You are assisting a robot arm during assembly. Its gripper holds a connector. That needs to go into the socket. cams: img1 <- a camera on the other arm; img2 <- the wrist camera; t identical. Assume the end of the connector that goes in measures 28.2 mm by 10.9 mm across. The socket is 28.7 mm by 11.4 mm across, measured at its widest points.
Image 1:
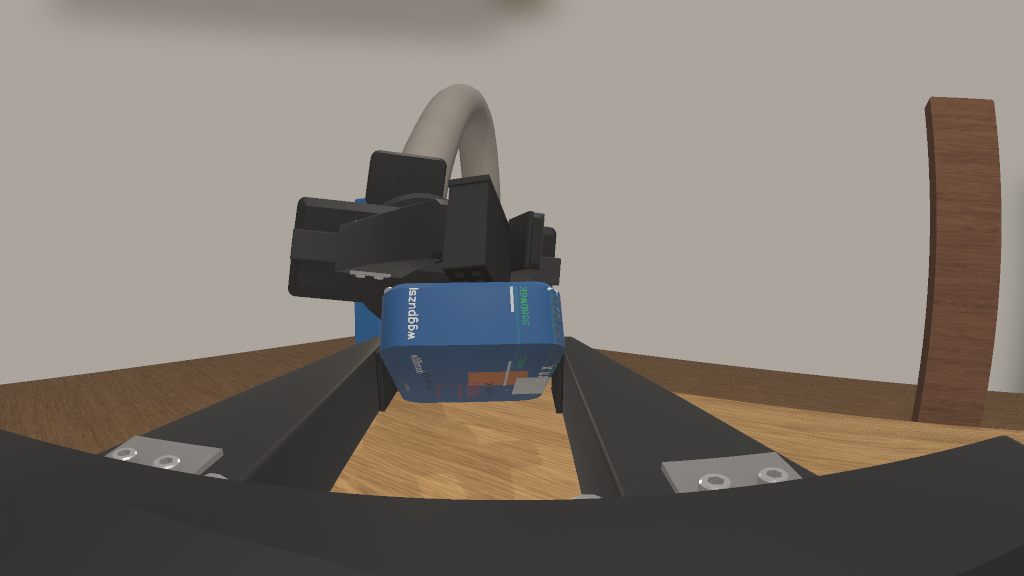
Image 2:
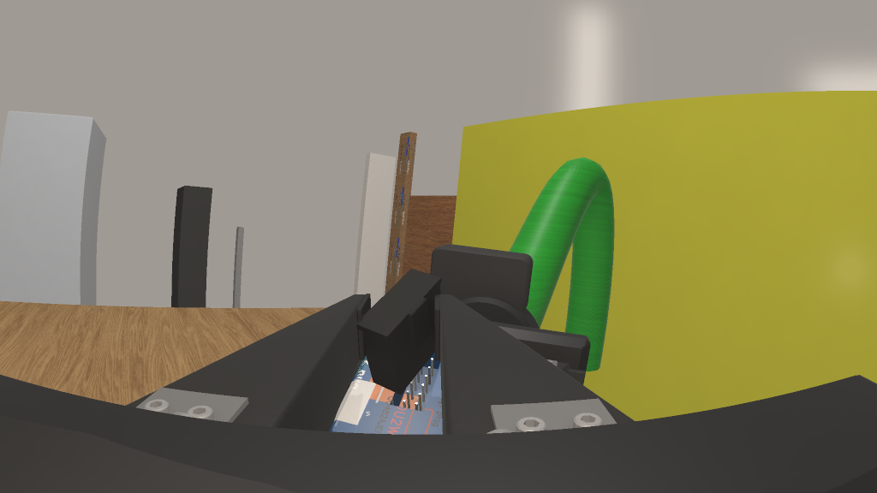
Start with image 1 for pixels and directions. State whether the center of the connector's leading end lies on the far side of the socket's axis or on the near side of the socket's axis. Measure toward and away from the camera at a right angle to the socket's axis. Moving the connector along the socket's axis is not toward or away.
near side
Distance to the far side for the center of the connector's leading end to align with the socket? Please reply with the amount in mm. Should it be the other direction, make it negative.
1.8
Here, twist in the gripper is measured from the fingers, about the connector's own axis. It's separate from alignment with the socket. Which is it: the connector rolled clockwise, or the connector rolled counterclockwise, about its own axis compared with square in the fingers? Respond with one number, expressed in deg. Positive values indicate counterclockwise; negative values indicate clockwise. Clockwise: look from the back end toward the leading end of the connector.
-31
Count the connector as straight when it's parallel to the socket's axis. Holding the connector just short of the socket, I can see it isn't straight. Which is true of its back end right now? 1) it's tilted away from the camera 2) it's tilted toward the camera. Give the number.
1
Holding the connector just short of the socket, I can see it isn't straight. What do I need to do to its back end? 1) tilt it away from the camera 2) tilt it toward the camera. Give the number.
2
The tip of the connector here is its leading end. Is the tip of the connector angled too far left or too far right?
Too far left
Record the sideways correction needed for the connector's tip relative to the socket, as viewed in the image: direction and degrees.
Right, 4°
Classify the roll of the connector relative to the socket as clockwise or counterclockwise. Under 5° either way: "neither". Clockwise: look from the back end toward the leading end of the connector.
clockwise
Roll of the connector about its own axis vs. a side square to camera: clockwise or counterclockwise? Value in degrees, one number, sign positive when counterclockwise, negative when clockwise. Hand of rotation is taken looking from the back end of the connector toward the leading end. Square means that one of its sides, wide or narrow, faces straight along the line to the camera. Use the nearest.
-17
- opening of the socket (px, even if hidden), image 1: (466, 313)
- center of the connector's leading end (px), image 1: (478, 293)
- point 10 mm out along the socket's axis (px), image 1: (465, 279)
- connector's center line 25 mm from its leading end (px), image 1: (482, 215)
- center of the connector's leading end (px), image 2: (410, 360)
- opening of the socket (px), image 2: (418, 376)
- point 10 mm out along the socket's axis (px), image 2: (417, 356)
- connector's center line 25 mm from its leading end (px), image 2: (401, 305)
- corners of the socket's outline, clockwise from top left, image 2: (414, 345), (444, 350), (423, 411), (389, 404)
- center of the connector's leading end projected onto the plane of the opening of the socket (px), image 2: (410, 370)
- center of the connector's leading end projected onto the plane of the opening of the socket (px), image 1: (479, 310)
